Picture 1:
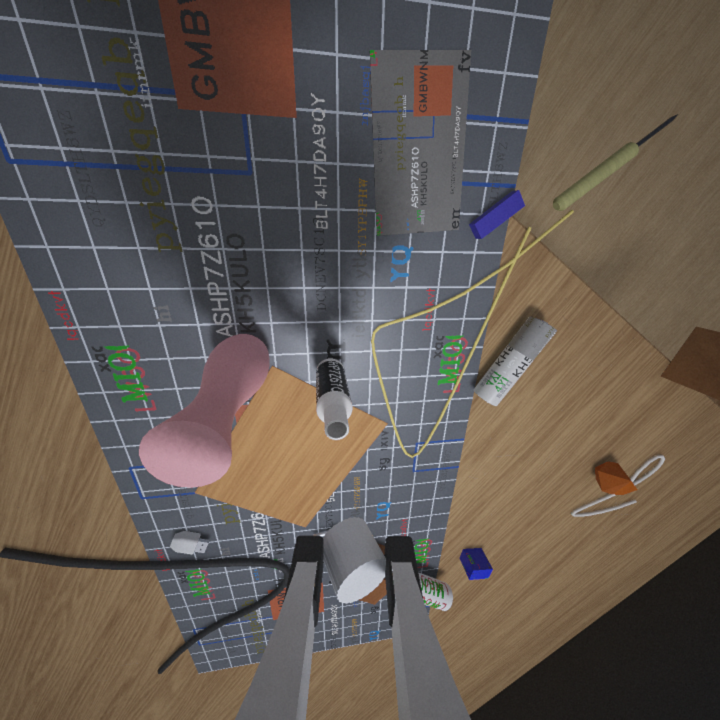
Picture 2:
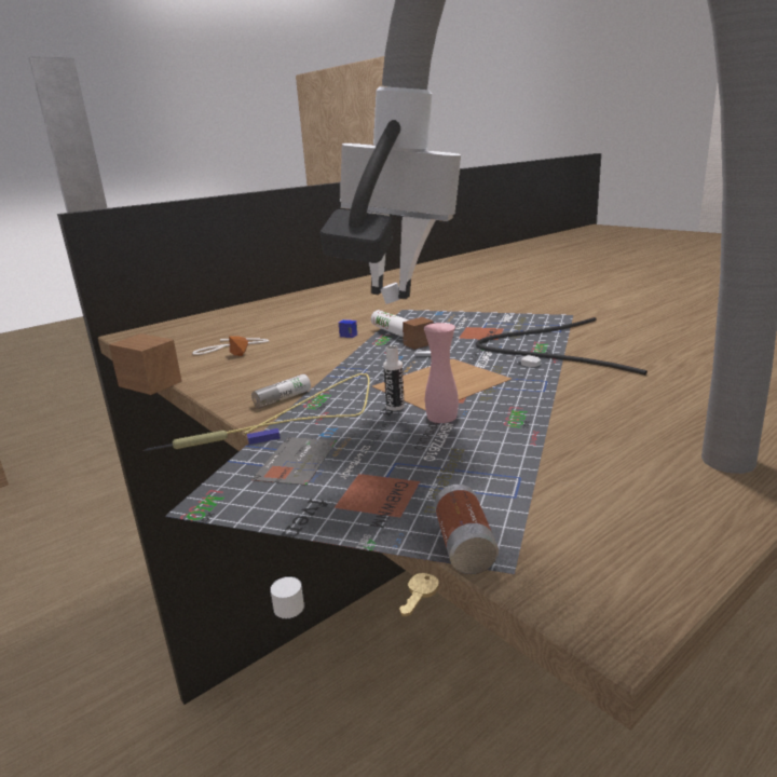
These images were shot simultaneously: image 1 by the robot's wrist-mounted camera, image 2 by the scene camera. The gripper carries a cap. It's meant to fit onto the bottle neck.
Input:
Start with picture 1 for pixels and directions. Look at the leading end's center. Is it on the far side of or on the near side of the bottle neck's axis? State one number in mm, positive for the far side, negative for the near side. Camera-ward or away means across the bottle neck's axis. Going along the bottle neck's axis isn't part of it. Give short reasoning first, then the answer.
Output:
Picture 1: leading end at x=343, y=537, bottle neck at x=337, y=430
Picture 2: leading end at x=394, y=300, bottle neck at x=391, y=347
Let g be the gap along the axis, d the offset away from picture 1's camera, and s the offset to the right in picture 1
s ≈ -2.0 mm
In picture 1 it looks 39.8 mm out along the axis: 0.61 g + 0.8 d + 0.01 s = 39.8
In picture 2 it looks 49.4 mm out along the axis: 0.95 g + 0.3 d + 0.09 s = 49.4
Solving: g = 48.0 mm, d = 13.1 mm
Answer: 13.1

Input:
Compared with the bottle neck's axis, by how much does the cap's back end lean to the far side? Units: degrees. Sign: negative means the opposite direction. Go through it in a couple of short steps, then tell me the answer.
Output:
Leading end at x=343, y=537
10 mm back along its center line: x=355, y=562
If it were straight, that would be at x=346, y=564
The difference has a component of 0.8 px to the far side
At about 1.78 px/mm, that's 0.8 / 1.78 = 0.4 mm
Its back end leans asin(0.4 / 10) = 2° that way, so its leading end points to the near side
Answer: 2

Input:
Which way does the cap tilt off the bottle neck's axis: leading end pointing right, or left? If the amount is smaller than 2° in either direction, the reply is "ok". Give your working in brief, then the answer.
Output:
Leading end at x=343, y=537
10 mm back along its center line: x=355, y=562
If it were straight, that would be at x=346, y=564
The difference has a component of 9.1 px right
At about 2.86 px/mm, that's 9.1 / 2.86 = 3.2 mm
Its back end leans asin(3.2 / 10) = 19° that way, so its leading end points left
Answer: left
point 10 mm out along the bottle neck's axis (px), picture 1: x=338, y=442
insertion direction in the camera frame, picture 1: [-0.14, -0.39, 0.91]
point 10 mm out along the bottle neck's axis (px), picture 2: x=391, y=338
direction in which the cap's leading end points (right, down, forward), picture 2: [0.35, 0.91, 0.24]
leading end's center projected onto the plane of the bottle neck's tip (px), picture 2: x=396, y=343
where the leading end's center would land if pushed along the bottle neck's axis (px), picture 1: x=335, y=451
